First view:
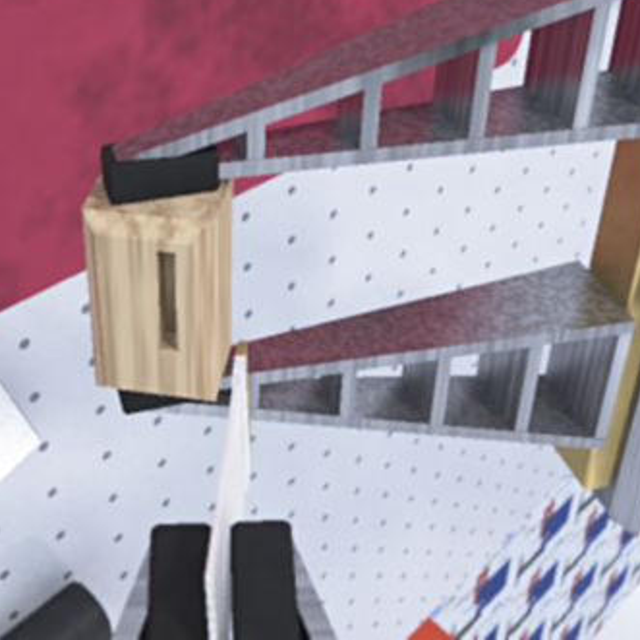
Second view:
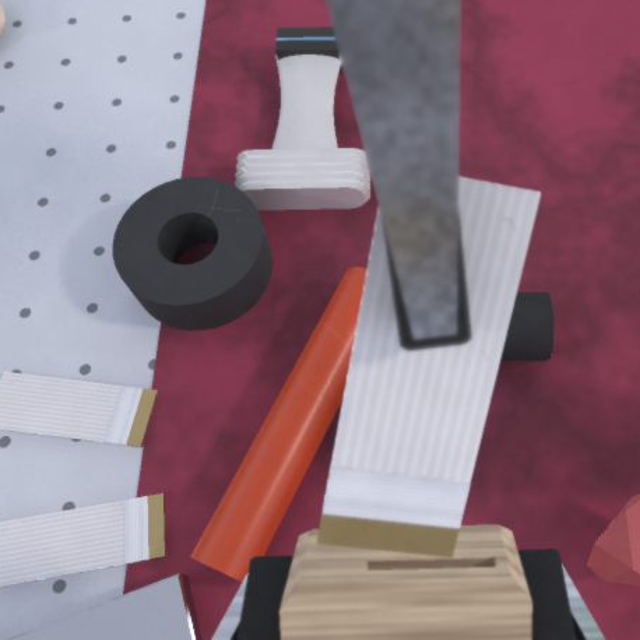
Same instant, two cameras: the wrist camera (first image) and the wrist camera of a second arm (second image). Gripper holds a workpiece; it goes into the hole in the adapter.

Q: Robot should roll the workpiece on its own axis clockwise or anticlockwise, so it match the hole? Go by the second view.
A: clockwise
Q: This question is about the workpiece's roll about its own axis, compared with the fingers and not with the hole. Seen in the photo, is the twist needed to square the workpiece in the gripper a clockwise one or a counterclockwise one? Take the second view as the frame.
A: It's a clockwise twist.
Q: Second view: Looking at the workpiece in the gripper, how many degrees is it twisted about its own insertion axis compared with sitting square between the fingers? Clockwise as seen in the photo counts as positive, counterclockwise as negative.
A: -2.2°
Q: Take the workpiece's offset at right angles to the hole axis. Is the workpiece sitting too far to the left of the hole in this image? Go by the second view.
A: Yes
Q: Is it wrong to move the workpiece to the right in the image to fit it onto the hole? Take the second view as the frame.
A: No
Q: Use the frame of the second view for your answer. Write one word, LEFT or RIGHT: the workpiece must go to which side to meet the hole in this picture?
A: RIGHT
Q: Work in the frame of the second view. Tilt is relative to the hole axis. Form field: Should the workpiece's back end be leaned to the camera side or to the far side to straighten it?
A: The back end should be leaned 6.0° to the far side.
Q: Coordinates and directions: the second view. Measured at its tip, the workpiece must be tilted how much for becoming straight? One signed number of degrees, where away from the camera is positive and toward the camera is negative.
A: -6.0°
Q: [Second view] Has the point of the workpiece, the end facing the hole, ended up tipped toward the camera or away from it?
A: Away from it
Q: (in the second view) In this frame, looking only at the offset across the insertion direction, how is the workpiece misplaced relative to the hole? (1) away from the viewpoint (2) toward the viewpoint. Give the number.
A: 2
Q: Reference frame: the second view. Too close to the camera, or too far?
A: Too close.
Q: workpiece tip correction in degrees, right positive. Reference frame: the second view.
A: 11.5
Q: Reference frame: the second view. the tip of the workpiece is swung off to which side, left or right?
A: left
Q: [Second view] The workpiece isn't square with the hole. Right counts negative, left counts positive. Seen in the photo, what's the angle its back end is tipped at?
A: -11.5°
